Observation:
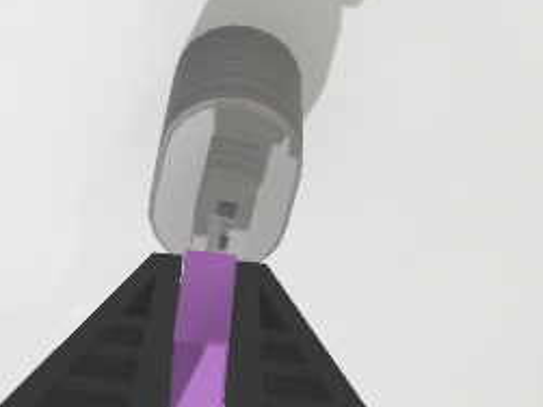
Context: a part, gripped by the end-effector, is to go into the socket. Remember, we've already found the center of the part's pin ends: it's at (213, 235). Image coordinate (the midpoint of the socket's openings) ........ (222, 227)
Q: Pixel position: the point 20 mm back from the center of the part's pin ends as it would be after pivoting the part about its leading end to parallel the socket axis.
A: (203, 341)

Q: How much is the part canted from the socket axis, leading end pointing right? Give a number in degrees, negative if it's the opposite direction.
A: 0

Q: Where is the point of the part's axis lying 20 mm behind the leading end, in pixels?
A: (201, 349)

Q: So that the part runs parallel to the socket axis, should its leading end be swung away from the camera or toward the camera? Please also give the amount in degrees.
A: away, 3°

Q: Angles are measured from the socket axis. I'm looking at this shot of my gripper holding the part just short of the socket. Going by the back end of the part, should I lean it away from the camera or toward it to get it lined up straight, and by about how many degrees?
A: Toward the camera, 3°

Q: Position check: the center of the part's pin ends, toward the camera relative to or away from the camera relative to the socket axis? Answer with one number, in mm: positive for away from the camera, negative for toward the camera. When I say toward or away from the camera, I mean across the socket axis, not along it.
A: -0.2

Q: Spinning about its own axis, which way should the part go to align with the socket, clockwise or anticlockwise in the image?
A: It should go clockwise.

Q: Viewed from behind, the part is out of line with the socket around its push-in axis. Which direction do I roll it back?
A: Clockwise

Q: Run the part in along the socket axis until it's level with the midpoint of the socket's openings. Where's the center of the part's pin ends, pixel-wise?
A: (214, 225)

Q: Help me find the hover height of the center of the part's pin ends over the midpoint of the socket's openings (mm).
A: 2.2 mm

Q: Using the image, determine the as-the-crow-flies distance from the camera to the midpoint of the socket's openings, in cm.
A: 16.3 cm
